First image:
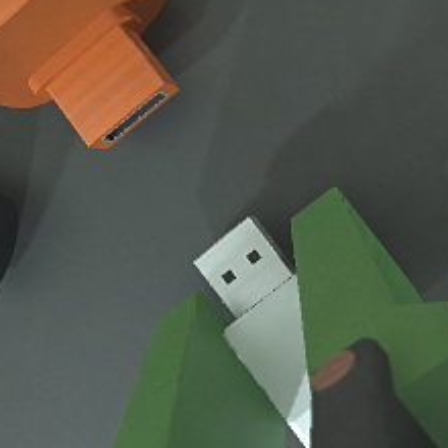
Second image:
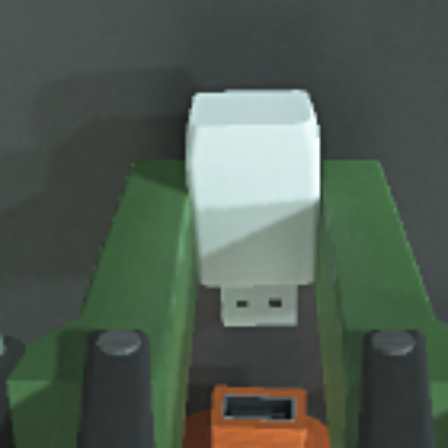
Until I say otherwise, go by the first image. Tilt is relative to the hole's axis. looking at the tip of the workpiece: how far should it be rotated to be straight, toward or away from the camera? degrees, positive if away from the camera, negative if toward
-4°
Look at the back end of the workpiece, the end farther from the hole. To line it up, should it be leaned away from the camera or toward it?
Away
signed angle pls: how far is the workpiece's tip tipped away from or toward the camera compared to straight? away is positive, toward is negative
+4°
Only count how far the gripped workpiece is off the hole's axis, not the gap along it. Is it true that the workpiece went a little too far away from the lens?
No
